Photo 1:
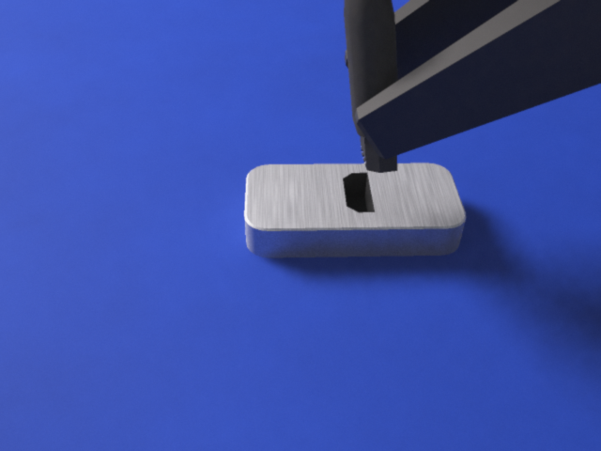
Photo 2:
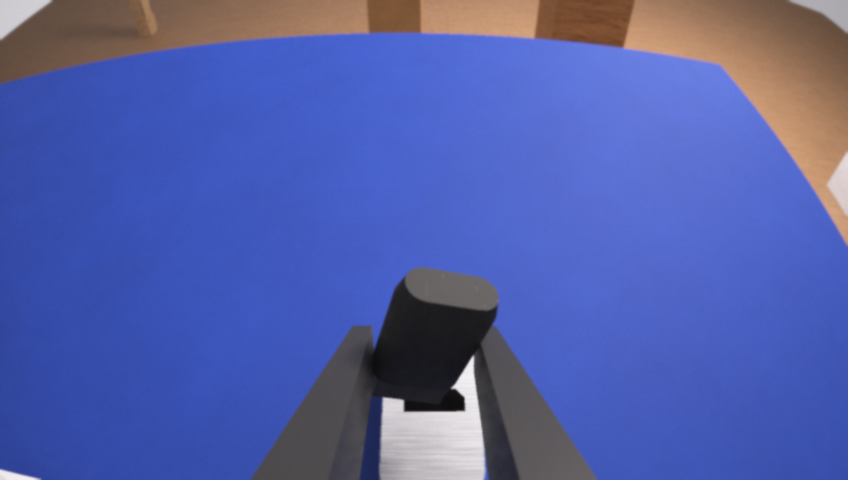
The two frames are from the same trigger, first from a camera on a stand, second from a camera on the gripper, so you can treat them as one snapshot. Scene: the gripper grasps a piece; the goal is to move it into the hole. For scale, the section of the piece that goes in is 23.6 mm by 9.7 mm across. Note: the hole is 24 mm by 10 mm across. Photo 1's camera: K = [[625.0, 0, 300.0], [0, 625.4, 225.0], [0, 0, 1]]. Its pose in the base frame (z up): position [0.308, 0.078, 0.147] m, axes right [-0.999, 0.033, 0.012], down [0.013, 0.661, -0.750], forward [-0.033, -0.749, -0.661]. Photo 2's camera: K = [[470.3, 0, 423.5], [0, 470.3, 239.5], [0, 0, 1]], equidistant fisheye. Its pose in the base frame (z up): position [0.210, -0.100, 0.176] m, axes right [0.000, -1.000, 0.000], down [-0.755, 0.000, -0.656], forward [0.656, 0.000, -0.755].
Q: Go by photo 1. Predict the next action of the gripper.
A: Tilt the piece's top 9 deg right and 14 deg towards the camera, pivoting on its leading end. Shift the piece 6 mm left and 9 mm away from the camera. Then guide it straight in.
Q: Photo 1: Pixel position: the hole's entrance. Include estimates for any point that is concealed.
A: (357,191)
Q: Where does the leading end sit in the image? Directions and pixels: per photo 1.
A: (378,160)
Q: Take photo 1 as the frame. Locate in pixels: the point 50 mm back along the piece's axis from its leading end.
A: (367,5)
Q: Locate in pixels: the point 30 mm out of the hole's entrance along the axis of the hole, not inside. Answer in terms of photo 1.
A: (364,122)
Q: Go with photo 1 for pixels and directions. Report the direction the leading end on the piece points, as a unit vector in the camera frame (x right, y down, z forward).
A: [0.12, 0.89, 0.44]
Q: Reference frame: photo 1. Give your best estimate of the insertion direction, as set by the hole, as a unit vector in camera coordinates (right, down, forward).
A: [-0.01, 0.75, 0.66]
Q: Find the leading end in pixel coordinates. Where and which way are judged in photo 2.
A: (405,388)
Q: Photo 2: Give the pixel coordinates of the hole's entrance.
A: (434,400)
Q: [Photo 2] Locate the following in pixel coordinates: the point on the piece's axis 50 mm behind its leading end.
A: (449,297)
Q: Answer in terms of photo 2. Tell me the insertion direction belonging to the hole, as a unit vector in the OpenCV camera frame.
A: [0.00, 0.66, 0.75]
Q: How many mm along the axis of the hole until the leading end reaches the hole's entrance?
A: 22 mm
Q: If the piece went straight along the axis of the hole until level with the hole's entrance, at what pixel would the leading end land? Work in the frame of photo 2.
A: (407,410)
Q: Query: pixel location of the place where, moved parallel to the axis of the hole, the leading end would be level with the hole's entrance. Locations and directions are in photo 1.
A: (372,209)
